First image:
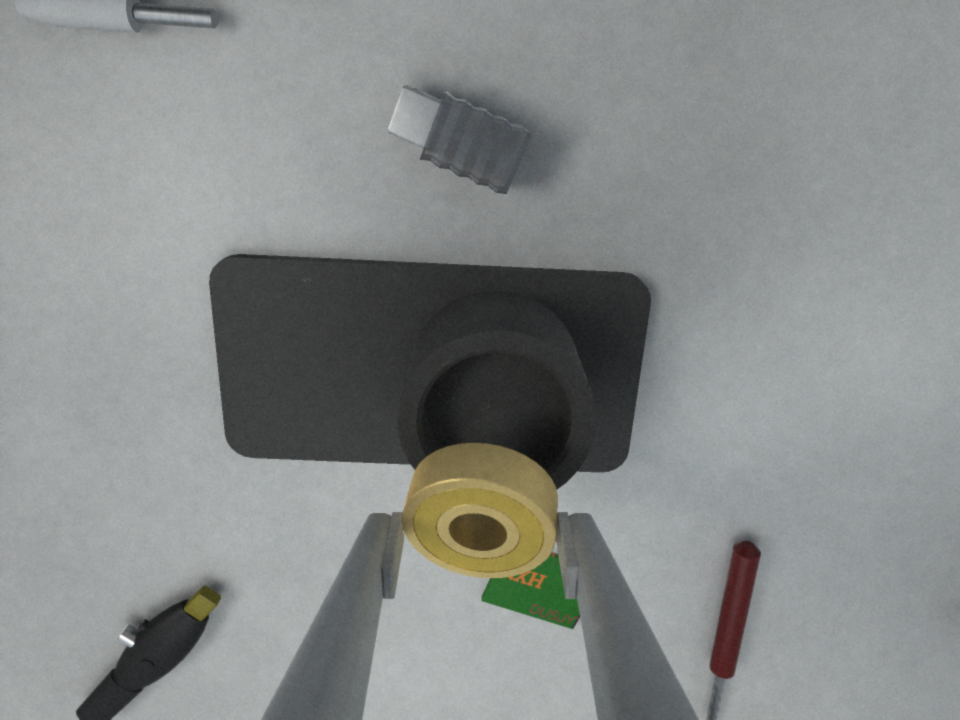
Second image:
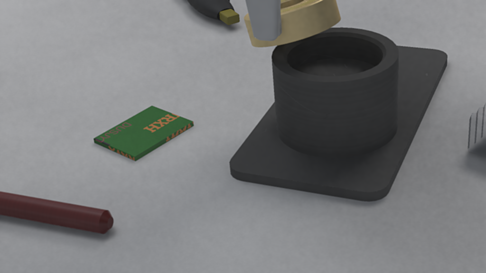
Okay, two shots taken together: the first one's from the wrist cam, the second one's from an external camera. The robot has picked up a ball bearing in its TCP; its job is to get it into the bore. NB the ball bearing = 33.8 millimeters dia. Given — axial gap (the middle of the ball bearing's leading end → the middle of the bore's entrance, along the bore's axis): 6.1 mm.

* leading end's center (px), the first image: (483, 495)
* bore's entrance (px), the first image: (496, 424)
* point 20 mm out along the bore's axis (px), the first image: (499, 470)
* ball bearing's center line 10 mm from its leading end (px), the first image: (478, 531)
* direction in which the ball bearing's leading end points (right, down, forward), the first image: [0.13, -0.61, 0.78]
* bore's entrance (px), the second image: (334, 53)
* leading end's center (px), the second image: (296, 31)
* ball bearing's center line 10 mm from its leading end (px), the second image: (288, 5)
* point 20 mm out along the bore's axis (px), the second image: (333, 0)
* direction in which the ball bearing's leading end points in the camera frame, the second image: [0.29, 0.91, 0.29]
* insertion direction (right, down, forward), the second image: [0.08, 0.86, 0.51]
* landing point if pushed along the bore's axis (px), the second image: (296, 46)
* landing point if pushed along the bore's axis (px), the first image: (483, 481)
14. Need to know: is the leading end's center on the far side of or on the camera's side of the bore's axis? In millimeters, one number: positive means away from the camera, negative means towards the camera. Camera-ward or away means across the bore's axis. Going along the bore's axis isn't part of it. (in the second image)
+7.2
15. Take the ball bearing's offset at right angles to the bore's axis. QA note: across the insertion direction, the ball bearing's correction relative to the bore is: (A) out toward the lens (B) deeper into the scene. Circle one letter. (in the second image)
A
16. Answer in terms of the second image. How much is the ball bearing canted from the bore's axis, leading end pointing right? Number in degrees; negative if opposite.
+13.1
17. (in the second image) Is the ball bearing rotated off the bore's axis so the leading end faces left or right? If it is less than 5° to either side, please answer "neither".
right
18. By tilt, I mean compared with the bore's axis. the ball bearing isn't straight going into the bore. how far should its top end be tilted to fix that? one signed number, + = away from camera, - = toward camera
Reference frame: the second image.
-12.3°
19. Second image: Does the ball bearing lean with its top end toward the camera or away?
away
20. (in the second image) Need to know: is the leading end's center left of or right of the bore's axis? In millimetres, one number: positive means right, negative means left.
-13.6
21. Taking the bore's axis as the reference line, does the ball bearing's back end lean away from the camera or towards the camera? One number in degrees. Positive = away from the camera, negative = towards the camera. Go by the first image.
+16.0
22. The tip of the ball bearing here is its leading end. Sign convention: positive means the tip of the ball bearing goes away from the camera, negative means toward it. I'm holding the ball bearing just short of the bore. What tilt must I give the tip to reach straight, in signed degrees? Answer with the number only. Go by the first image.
16.0
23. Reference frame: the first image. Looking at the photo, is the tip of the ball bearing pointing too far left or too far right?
It's pointing too far right.
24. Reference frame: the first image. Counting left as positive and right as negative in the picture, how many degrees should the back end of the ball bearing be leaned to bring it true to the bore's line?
-8.1°
